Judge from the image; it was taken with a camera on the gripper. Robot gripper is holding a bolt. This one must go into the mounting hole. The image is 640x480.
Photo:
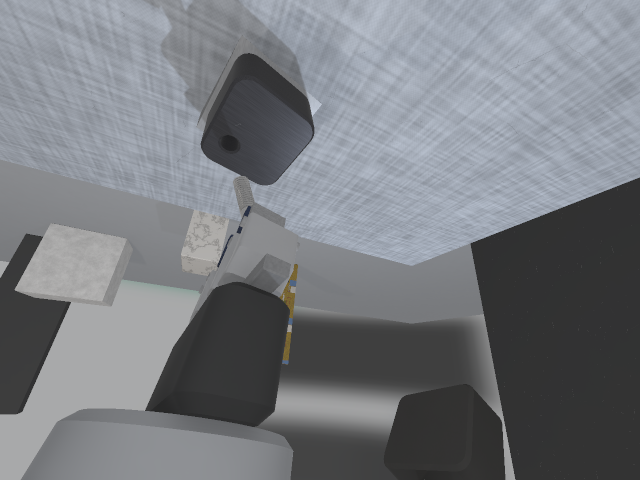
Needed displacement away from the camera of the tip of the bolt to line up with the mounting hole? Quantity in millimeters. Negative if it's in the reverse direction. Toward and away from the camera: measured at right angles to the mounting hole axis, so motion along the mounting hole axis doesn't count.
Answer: -10.4
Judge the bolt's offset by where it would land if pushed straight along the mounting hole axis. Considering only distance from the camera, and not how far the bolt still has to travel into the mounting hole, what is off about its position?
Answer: It is too far from the camera
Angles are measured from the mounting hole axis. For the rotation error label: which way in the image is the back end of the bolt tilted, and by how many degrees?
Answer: Right, 13°
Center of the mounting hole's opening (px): (229, 144)
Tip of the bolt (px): (241, 181)
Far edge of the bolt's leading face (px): (240, 187)
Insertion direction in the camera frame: [-0.11, -0.81, 0.57]
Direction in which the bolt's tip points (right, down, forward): [-0.31, -0.84, 0.45]
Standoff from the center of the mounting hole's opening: 20.0 mm
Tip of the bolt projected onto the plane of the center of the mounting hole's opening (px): (242, 161)
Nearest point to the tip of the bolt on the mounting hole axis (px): (226, 164)
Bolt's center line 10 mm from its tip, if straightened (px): (240, 192)
